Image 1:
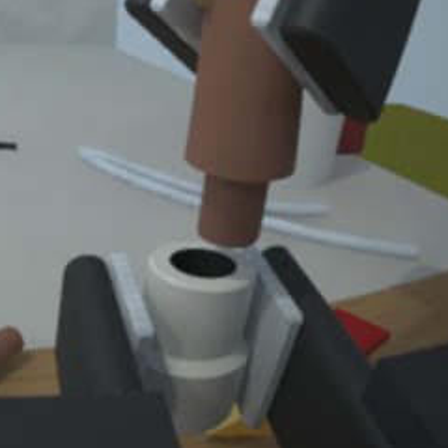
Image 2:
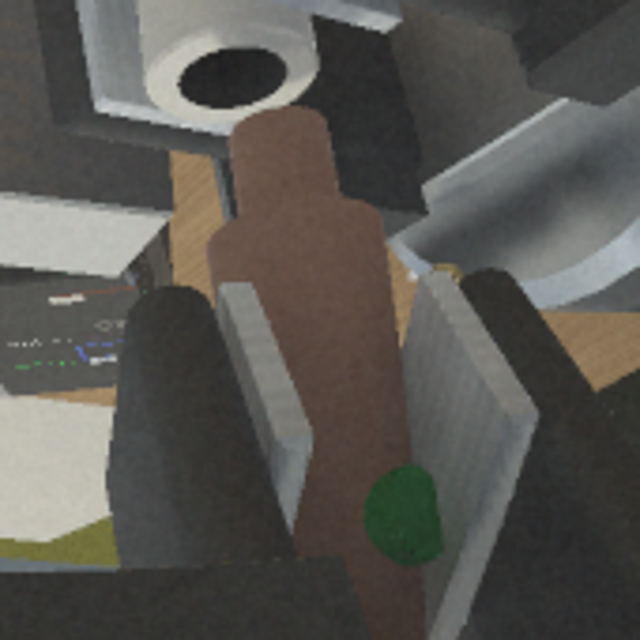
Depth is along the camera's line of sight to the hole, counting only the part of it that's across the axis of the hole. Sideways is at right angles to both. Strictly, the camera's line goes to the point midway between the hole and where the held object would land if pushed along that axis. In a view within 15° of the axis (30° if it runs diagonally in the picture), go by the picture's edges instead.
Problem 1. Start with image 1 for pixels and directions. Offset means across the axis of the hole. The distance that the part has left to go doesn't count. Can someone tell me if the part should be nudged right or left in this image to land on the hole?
It should be nudged left.

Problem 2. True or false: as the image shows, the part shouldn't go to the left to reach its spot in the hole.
False

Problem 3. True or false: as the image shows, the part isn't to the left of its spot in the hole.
True

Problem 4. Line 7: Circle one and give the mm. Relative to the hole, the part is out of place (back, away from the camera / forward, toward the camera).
Forward, toward the camera, 1.8 mm
